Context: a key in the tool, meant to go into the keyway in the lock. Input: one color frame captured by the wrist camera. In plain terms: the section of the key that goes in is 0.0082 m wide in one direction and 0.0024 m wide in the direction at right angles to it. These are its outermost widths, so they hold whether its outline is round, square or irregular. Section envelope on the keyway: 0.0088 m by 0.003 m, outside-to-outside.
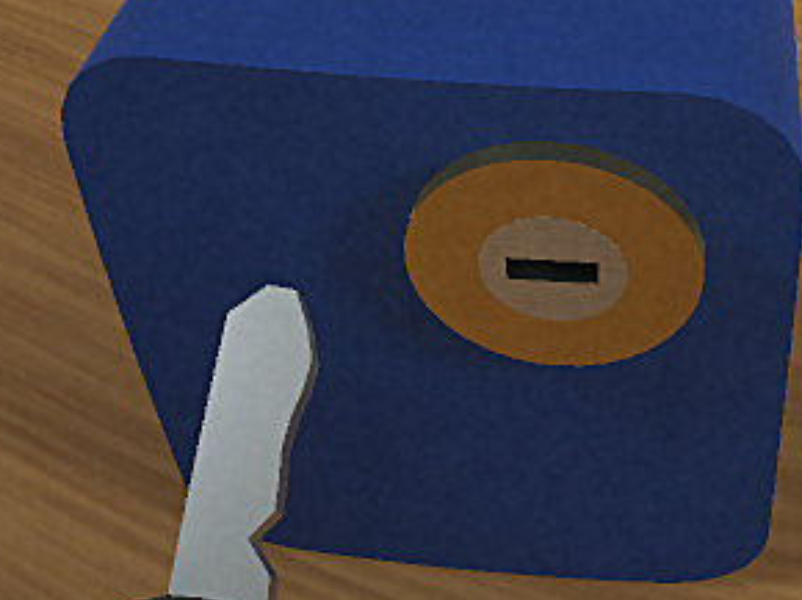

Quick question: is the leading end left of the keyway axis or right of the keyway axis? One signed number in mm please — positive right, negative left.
-22
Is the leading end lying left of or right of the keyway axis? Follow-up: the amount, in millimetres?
Left, 22 mm
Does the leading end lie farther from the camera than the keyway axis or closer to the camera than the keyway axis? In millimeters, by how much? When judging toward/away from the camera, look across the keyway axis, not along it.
Closer, 5 mm
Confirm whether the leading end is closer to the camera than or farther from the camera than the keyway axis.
Closer
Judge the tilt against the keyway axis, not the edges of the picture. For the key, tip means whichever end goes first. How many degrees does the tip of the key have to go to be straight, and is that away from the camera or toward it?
27°, away from the camera
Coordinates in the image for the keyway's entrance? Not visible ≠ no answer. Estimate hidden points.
[552, 270]
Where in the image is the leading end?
[285, 291]
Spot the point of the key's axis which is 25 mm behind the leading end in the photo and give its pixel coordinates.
[226, 581]
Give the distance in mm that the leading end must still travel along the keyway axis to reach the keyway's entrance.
16 mm
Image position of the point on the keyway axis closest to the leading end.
[533, 397]
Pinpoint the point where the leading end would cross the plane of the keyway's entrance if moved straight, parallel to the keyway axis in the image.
[330, 170]
